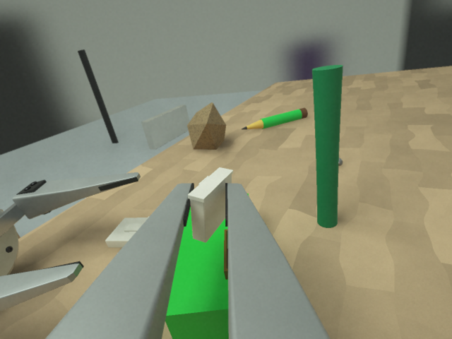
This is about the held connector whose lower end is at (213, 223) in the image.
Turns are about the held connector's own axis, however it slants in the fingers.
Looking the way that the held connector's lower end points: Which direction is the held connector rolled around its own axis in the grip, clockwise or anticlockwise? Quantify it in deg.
26° clockwise
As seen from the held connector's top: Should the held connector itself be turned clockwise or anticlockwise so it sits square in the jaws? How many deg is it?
26° anticlockwise
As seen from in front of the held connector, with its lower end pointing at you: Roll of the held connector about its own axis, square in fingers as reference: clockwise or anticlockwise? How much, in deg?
26° anticlockwise
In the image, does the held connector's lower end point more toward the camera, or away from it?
Away
